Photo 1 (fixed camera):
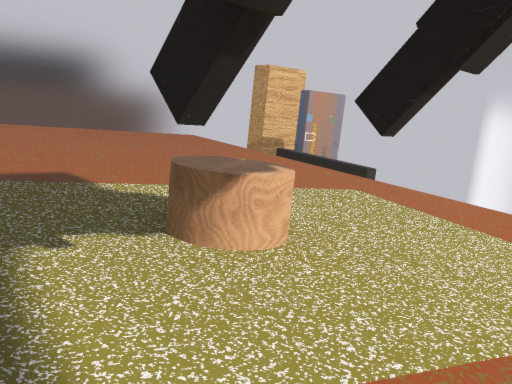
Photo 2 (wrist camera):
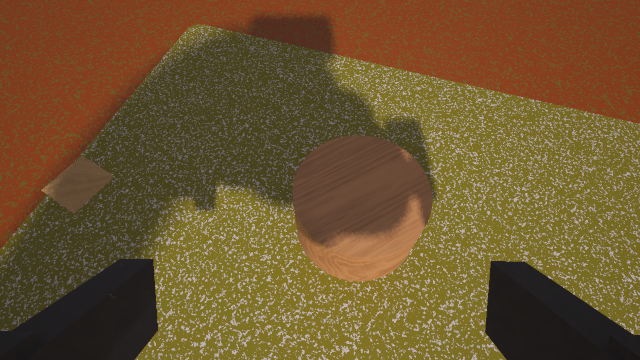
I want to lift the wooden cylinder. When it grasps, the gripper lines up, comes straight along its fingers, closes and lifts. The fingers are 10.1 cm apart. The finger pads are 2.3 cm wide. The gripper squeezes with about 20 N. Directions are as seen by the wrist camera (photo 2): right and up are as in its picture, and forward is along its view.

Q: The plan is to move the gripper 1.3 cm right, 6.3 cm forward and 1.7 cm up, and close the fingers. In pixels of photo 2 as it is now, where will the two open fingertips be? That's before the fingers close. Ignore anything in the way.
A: [242, 217] and [451, 218]

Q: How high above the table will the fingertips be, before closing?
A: 2.1 cm

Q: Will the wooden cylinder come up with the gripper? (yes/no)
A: yes

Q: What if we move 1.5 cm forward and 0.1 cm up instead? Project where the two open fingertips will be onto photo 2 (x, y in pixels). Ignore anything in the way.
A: [176, 276] and [466, 278]

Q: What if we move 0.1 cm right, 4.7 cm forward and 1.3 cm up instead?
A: [208, 230] and [439, 231]

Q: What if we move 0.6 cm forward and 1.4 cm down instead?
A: [165, 332] and [478, 334]
